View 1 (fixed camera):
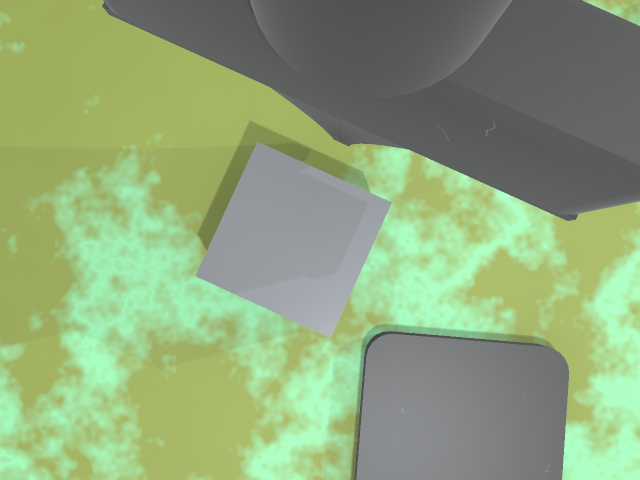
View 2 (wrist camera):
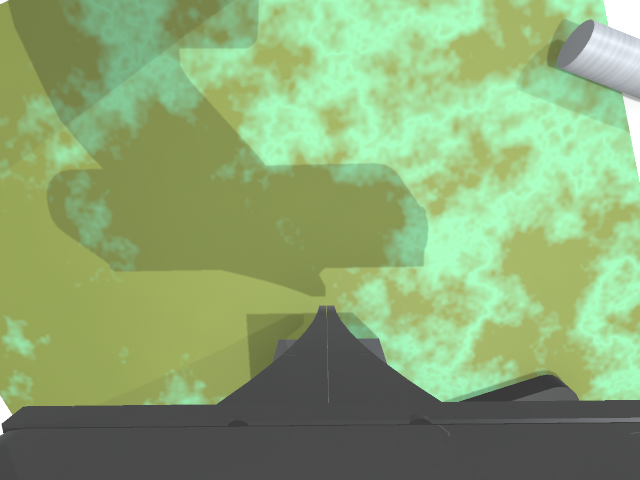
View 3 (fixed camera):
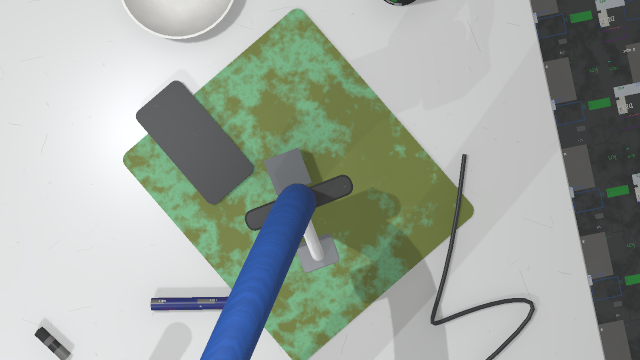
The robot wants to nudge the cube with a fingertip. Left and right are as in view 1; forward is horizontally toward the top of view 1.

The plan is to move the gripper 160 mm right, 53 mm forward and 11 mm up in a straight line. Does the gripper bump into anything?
No
